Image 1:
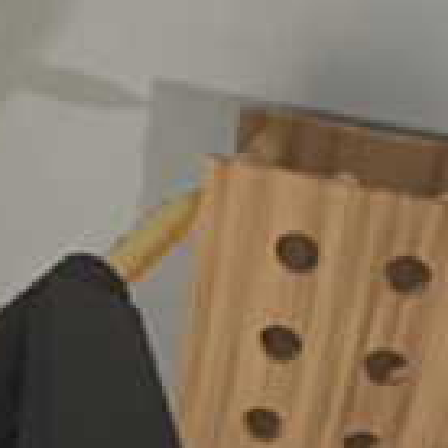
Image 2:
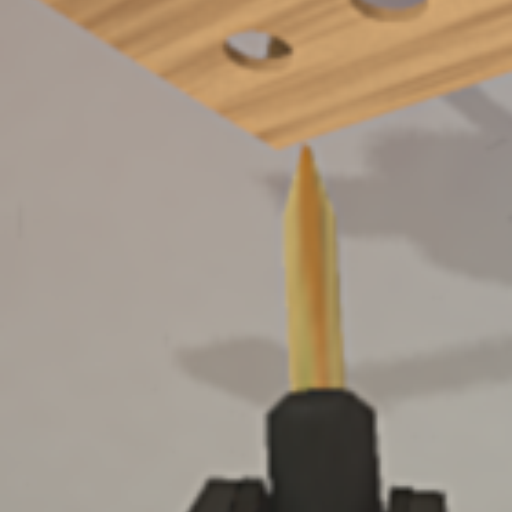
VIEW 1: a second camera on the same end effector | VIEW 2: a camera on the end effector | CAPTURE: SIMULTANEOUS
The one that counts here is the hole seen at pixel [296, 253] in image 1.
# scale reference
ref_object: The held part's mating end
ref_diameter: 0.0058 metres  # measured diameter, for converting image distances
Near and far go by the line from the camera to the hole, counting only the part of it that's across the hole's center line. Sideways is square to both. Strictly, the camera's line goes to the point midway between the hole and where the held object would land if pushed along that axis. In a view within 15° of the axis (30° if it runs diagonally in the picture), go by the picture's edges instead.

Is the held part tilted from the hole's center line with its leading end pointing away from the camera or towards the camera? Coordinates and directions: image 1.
Towards

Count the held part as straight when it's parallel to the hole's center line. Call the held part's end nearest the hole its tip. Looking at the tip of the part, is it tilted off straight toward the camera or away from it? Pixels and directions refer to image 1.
Toward

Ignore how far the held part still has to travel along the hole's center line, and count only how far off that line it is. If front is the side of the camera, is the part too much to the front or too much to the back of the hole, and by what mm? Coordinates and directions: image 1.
Too much to the front, 2.2 mm.

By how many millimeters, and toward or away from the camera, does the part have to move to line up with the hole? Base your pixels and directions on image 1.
2.2 mm away from the camera.

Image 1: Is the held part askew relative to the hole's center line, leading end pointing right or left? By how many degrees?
Right, 8°

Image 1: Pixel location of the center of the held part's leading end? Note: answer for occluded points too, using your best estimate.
(202, 191)

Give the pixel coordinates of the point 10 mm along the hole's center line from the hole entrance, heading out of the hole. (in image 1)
(280, 286)

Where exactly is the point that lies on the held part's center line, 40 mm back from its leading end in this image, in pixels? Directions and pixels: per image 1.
(49, 329)

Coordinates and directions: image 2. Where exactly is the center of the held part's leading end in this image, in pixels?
(306, 145)

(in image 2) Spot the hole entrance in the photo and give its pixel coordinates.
(259, 52)

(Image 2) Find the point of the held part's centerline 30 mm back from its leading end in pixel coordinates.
(319, 412)

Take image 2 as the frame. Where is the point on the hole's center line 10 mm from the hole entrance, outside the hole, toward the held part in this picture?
(243, 139)

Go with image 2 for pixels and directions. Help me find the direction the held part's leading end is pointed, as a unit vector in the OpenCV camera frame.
[-0.11, -0.90, 0.41]

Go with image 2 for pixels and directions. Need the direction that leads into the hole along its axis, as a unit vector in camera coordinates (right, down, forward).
[0.04, -0.86, 0.51]

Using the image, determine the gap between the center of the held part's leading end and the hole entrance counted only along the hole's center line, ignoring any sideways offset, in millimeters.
1.1 mm

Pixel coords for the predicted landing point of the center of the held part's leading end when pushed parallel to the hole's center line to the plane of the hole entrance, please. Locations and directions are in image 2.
(307, 137)

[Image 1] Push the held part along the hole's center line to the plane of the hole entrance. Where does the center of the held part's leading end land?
(204, 188)

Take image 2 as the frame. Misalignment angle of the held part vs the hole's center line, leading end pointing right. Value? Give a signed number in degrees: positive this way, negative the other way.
-10
